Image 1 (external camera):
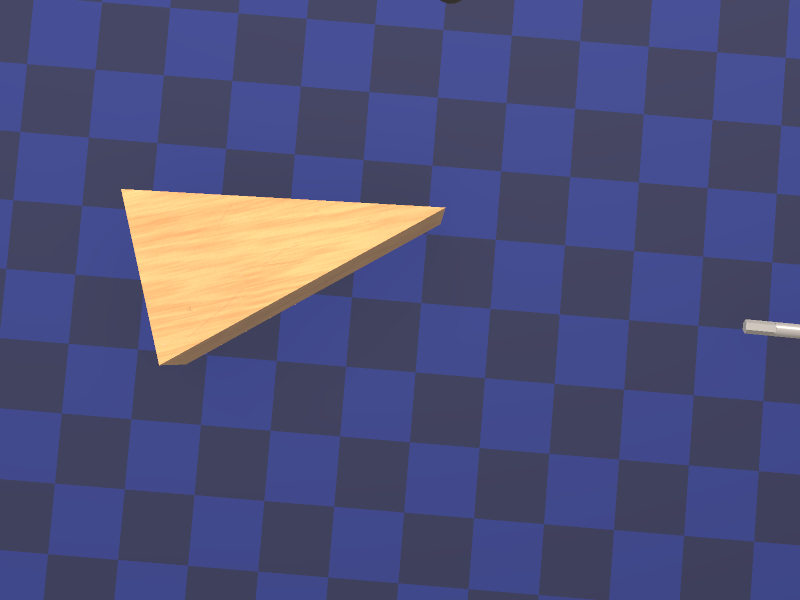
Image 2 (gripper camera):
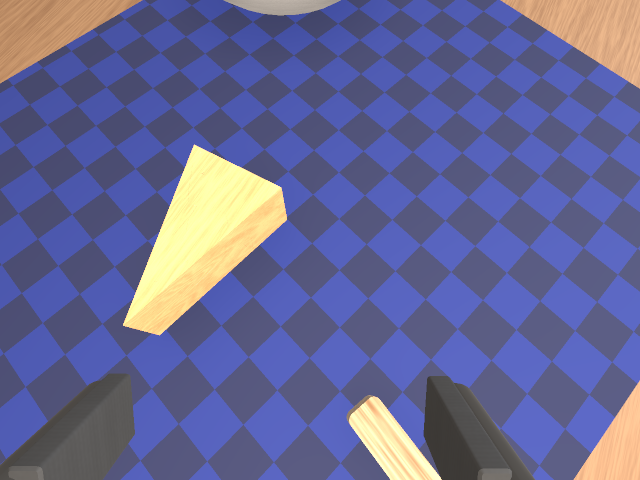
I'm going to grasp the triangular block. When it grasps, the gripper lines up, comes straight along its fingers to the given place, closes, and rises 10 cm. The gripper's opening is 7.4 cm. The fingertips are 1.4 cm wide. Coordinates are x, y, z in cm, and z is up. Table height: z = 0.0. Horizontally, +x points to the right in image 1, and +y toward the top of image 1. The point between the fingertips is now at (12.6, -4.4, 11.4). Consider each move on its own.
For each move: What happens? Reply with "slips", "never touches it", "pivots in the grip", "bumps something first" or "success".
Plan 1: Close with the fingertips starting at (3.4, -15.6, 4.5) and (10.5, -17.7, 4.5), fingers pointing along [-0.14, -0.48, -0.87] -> slips
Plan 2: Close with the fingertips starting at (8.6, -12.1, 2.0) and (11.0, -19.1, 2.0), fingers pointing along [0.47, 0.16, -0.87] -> bumps something first
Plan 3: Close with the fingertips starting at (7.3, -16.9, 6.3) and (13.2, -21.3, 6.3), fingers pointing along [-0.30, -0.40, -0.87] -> never touches it
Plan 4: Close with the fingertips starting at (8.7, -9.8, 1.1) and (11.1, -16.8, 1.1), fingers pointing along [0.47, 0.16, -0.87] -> success
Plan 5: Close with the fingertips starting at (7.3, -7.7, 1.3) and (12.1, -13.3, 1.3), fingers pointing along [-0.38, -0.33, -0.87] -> bumps something first
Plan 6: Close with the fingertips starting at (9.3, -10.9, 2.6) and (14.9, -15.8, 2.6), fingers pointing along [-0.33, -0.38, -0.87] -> success
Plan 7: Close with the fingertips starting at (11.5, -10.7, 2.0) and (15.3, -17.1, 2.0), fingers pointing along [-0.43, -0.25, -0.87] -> success
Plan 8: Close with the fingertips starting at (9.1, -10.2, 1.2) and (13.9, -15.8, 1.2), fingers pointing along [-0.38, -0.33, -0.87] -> success
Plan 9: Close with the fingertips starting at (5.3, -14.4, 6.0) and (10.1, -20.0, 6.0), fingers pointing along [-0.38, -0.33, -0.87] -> never touches it
